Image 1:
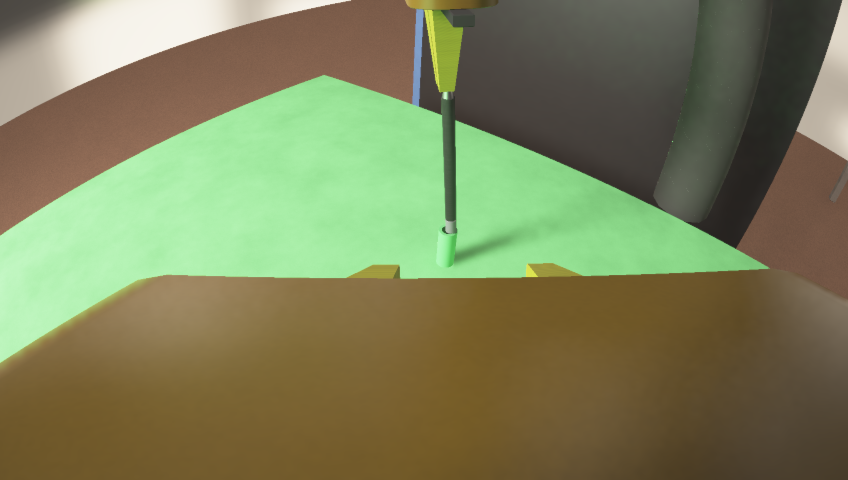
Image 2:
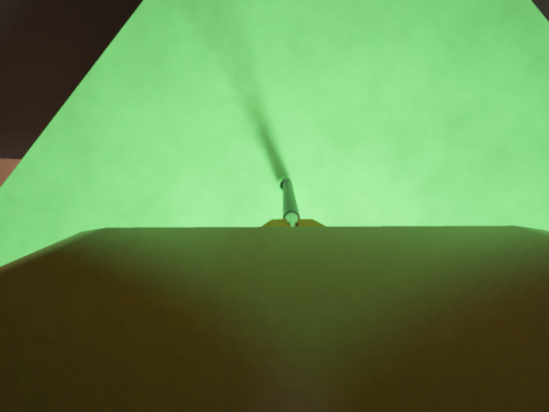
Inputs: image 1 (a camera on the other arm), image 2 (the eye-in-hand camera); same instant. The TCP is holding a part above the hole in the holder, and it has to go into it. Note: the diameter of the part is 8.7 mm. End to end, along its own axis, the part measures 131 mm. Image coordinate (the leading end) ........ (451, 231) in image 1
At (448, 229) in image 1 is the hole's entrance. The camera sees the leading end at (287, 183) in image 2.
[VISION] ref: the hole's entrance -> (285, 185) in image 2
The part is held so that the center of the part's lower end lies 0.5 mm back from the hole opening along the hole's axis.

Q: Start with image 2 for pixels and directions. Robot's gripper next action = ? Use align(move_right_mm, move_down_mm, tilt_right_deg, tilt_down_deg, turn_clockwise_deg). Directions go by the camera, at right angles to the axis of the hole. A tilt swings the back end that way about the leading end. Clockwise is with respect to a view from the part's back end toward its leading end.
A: align(-2.0, 1.9, 0, -6, 0)
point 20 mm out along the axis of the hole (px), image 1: (450, 209)
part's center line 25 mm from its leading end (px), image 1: (450, 205)
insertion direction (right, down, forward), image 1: [-0.06, 0.75, 0.66]
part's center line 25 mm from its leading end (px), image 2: (287, 188)
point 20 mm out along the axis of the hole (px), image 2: (285, 187)
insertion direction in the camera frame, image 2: [0.04, -0.15, 0.99]
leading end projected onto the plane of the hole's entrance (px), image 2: (287, 183)
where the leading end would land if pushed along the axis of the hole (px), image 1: (451, 231)
